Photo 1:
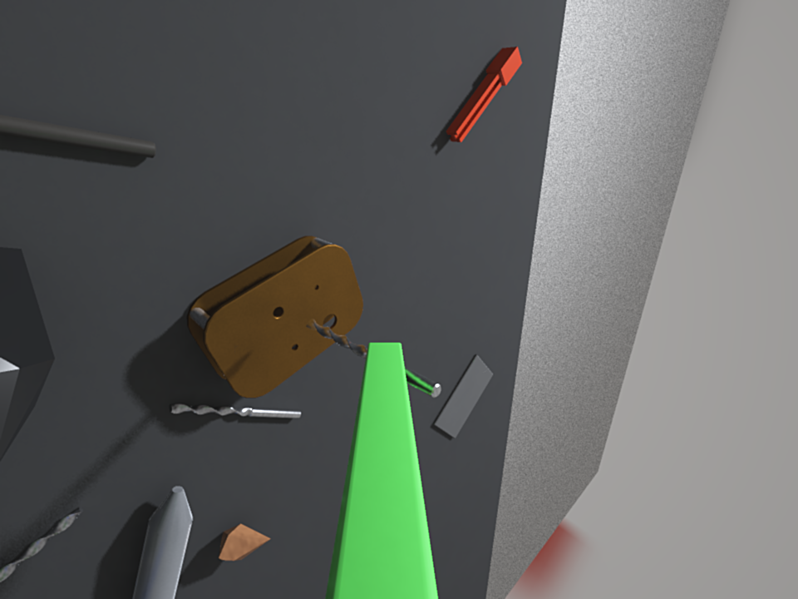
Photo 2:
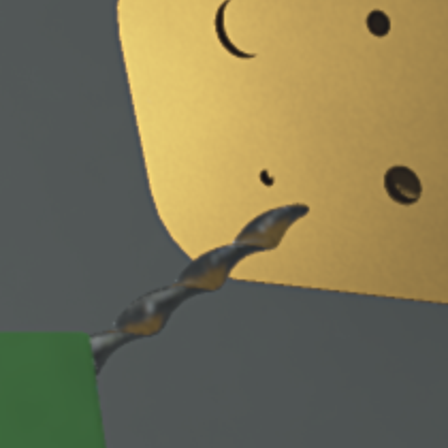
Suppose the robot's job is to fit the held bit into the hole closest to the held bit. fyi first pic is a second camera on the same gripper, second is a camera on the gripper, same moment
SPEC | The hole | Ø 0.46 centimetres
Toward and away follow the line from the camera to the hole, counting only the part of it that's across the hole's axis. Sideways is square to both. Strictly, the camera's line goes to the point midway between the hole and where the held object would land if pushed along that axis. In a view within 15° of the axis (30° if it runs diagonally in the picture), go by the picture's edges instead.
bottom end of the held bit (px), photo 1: [309, 323]
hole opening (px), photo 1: [278, 312]
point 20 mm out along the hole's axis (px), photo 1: [305, 330]
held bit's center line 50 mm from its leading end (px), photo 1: [398, 370]
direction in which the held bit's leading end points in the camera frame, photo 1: [-0.70, -0.26, 0.67]
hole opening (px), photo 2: [402, 185]
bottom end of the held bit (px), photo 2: [295, 211]
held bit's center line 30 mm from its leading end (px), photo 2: [125, 332]
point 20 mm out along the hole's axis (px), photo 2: [309, 247]
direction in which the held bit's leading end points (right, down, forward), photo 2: [0.66, -0.39, 0.64]
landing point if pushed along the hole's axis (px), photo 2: [366, 167]
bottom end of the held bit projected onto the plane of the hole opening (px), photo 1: [289, 310]
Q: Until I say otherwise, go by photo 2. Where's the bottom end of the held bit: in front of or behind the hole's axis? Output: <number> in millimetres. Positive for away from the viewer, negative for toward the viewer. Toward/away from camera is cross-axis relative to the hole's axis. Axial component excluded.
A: +3.0
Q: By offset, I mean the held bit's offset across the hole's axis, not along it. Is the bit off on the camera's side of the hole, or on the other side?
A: the other side
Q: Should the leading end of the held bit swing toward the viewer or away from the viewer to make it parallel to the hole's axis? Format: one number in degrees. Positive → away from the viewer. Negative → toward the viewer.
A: +2.6
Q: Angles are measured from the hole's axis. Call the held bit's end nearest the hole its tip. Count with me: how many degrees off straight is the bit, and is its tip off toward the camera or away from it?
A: 2.6 degrees, toward the camera.
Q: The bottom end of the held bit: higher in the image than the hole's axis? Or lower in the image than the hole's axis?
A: higher
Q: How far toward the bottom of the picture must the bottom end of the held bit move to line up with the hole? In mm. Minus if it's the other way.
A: +4.2
